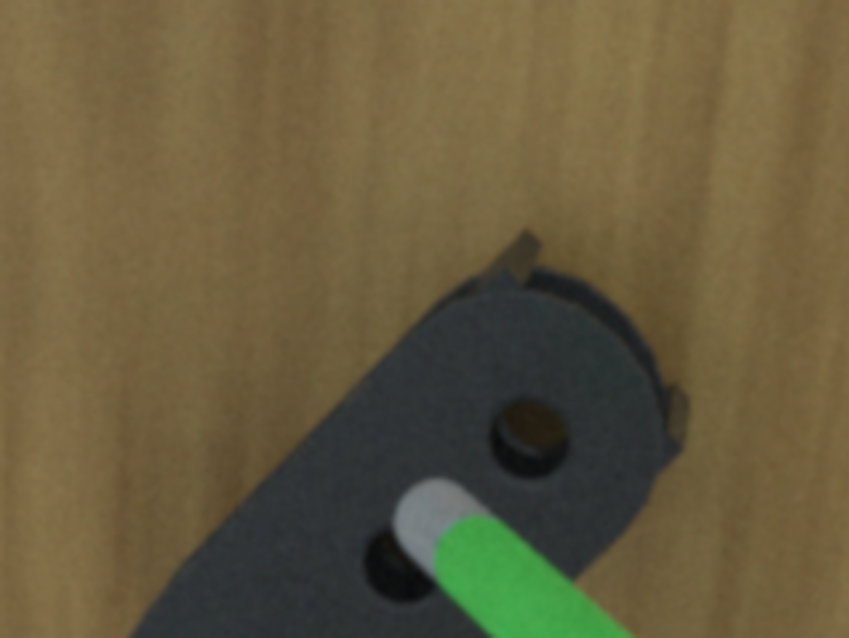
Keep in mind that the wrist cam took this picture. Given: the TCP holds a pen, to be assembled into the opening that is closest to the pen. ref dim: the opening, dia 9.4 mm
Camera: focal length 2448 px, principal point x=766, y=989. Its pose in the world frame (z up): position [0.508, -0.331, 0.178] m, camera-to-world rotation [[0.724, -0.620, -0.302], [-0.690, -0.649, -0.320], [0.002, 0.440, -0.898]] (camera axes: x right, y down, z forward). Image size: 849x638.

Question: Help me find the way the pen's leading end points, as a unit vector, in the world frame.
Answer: [-0.27, 0.29, -0.92]
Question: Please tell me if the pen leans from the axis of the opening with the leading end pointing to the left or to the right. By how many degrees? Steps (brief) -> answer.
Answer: Leading end at x=432, y=518
30 mm back along its center line: x=525, y=604
If it were straight, that would be at x=393, y=605
The difference has a component of 129.0 px to the right
At about 10.92 px/mm, that's 129.0 / 10.92 = 11.8 mm
Its back end leans asin(11.8 / 30) = 23° that way, so its leading end points to the left
Answer: left, 23 deg
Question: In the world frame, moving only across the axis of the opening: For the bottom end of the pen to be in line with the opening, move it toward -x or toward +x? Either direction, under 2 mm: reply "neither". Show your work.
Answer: Move to the right ≈ 6.6 mm, along [0.72, -0.69, 0.00]
Move toward the bottom of the picture ≈ 1.0 mm, along [-0.69, -0.72, 0.00]
x: 6.6 × 0.72 + 1.0 × -0.69 = 4.1 mm
Answer: +x
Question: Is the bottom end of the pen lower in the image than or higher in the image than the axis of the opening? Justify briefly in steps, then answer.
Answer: Leading end at x=432, y=518, opening at x=528, y=442
Gap along the axis ≈ 36.2 mm
Pushed straight in, it lands at x=470, y=434
Its miss has a component of 8.4 px toward the top of the picture
Scale that way ≈ 8.64 px/mm
Offset = 8.4 / 8.64 = 1.0 mm
Answer: higher
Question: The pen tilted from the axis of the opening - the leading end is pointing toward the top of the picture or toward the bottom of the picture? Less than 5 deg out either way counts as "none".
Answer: none
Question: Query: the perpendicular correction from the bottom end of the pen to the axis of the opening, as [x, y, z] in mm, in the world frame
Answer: [4.1, -5.2, 0.0]
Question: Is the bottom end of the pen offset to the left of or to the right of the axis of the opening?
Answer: left
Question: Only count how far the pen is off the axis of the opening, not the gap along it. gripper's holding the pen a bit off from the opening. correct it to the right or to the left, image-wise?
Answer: to the right
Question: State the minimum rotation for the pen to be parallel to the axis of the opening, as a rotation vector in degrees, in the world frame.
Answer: [-17, -16, 0]
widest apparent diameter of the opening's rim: 83 px
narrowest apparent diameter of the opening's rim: 79 px
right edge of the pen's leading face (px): x=463, y=514
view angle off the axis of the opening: 15 deg
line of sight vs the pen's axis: 22 deg
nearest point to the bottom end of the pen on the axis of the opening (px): x=497, y=527
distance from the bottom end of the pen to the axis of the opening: 6.7 mm
